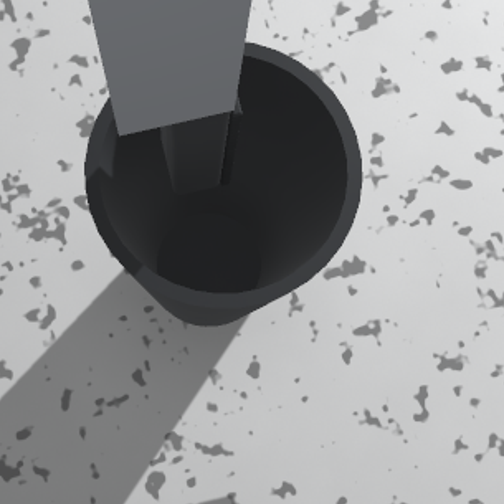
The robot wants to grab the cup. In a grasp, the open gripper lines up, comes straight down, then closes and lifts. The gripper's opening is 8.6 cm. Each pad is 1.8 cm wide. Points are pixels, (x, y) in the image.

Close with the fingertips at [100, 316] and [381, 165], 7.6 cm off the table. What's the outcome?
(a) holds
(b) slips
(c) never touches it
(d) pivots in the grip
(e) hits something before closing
a
